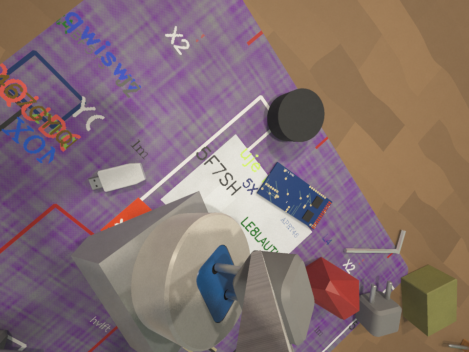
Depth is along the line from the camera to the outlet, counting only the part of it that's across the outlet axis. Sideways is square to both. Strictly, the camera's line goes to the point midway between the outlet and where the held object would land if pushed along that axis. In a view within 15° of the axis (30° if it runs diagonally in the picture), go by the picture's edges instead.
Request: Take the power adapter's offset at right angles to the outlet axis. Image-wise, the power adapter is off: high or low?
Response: High
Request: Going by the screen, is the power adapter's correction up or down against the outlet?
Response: The correction is down on the screen.
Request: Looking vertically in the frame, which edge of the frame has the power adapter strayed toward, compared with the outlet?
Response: The top edge
